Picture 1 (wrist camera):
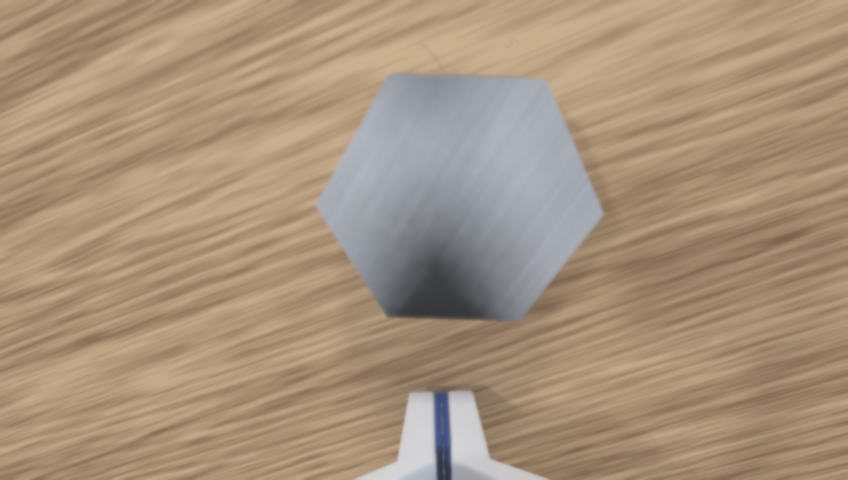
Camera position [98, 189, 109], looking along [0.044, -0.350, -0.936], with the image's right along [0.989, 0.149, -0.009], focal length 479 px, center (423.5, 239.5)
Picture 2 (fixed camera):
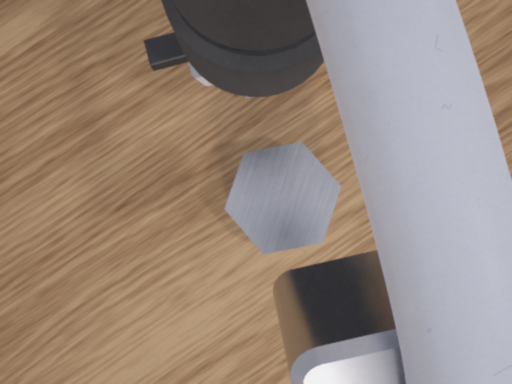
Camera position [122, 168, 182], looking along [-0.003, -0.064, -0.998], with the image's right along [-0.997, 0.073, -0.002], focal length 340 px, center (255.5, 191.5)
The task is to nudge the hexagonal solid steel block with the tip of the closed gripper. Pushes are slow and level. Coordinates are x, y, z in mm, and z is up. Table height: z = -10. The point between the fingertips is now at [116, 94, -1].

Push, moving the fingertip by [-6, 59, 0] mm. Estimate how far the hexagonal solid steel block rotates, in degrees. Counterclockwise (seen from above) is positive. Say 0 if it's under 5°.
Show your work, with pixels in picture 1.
The push goes from [442, 419] to [455, 222].
In picture 1, it goes mostly up.
The center of mass is at [456, 192]. Projected to the push's height, it's at [455, 187].
The push's line passes through the center of mass.
Pushing up, through the center of mass, slides it with almost no turn.
Answer: 0
